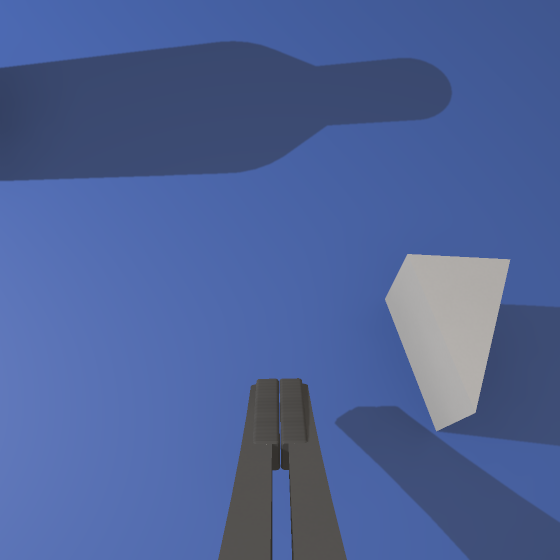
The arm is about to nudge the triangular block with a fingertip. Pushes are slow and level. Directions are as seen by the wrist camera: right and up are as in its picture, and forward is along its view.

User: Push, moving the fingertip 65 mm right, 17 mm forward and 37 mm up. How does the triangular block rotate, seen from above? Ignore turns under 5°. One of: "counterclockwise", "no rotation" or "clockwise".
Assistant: clockwise

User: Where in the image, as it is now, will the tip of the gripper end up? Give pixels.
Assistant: [467, 270]

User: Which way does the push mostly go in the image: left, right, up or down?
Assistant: right

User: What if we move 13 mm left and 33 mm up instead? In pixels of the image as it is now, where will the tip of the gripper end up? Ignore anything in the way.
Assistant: [238, 284]

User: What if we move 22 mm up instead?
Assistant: [279, 318]
